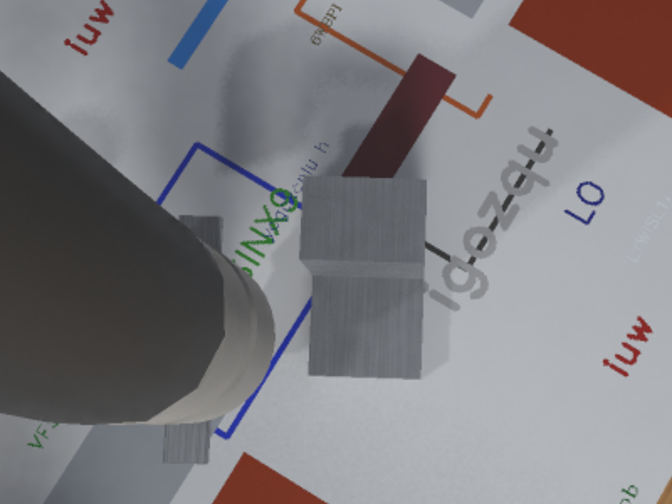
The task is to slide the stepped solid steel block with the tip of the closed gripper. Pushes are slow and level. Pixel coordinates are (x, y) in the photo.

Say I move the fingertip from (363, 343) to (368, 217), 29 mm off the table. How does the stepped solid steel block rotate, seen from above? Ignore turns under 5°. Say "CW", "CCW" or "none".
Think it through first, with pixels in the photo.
In the photo, it goes mostly up.
The center of mass is at (367, 254).
The push's line passes through the center of mass.
Pushing up, through the center of mass, slides it with almost no turn.
Answer: none
